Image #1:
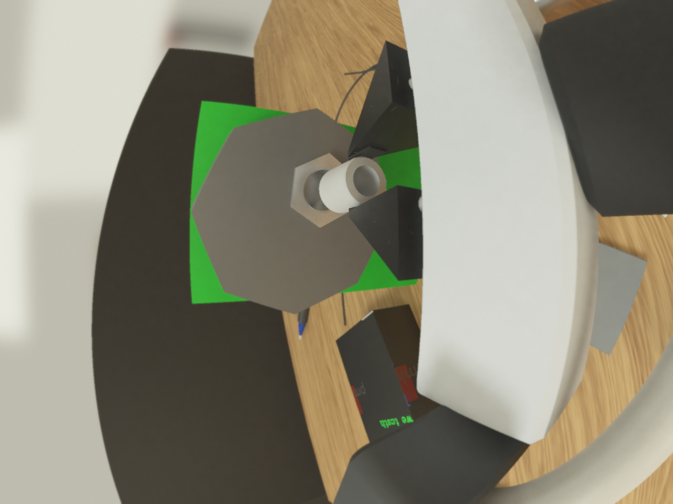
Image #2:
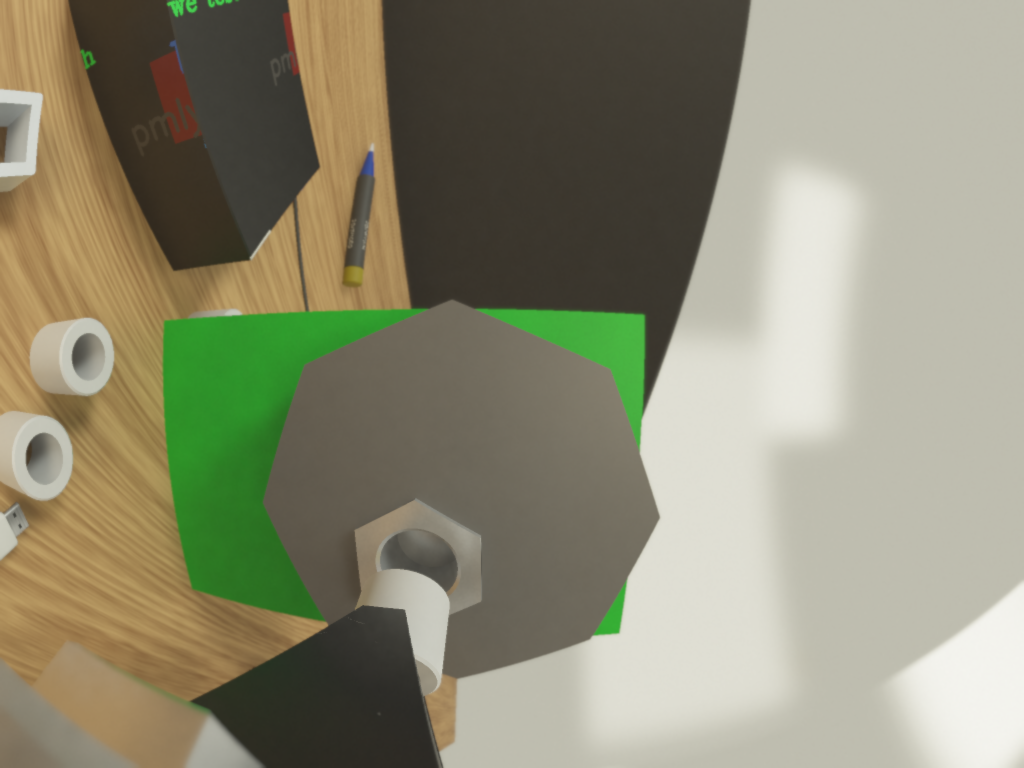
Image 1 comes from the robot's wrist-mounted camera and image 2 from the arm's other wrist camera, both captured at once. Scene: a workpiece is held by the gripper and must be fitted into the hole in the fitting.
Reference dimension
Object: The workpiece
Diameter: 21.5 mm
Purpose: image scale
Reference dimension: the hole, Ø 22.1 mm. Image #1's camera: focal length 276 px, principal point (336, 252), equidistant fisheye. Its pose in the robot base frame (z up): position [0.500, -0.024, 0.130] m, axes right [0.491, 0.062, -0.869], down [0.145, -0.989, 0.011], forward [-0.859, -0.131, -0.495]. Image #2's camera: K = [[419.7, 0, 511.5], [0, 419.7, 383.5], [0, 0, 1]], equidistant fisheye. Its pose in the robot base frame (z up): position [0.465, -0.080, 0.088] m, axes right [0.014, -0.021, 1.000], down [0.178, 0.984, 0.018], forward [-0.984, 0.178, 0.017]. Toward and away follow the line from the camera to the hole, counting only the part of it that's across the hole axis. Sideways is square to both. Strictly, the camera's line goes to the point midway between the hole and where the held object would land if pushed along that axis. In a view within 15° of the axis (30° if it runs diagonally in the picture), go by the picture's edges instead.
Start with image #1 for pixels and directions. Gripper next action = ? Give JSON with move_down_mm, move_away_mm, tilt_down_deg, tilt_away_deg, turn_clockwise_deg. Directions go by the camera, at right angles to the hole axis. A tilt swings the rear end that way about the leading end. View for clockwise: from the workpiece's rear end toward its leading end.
{"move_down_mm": 1.1, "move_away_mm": 0.0, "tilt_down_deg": 15, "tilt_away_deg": 2, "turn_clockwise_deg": 0}
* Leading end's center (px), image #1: (339, 190)
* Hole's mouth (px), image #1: (324, 190)
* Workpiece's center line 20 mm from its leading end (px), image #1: (363, 182)
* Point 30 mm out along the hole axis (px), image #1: (355, 196)
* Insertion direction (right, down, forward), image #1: [-0.48, -0.27, 0.83]
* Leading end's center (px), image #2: (405, 600)
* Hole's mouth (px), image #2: (417, 567)
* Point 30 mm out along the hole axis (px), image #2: (391, 630)
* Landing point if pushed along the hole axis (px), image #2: (417, 571)
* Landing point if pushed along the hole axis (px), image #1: (325, 188)
